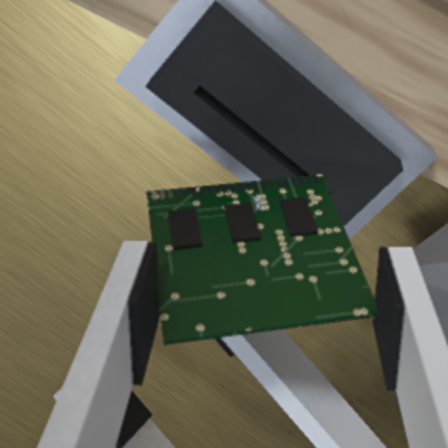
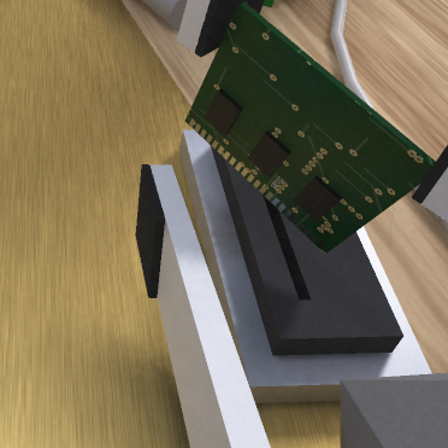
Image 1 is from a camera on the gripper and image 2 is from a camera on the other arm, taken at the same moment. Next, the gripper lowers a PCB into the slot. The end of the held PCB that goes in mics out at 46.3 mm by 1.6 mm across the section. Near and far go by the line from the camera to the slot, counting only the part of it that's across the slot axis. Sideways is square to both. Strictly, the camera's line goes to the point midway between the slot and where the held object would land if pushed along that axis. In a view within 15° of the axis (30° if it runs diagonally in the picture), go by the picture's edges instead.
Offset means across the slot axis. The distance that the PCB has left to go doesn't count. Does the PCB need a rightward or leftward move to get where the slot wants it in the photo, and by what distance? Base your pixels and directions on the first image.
Rightward, 5.4 mm
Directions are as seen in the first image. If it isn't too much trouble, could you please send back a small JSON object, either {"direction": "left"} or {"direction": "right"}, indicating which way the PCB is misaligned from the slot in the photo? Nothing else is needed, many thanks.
{"direction": "left"}
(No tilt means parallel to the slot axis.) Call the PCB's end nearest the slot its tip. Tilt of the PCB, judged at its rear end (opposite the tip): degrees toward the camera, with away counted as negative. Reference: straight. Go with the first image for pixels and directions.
-10°
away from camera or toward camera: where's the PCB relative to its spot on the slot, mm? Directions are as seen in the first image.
away from camera, 7.1 mm
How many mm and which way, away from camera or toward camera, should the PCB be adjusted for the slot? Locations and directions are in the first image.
7.1 mm toward the camera.
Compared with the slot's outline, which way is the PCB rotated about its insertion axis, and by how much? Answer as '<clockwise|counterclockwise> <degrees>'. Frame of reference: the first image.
counterclockwise 39
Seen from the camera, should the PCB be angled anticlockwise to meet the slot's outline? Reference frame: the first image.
No
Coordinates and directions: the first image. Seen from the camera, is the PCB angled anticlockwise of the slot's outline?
Yes
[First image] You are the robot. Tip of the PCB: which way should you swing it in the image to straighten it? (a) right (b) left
a
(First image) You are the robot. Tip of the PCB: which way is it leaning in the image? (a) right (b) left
b
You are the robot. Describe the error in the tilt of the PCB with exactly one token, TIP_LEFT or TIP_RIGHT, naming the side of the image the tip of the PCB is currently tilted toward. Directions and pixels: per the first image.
TIP_LEFT
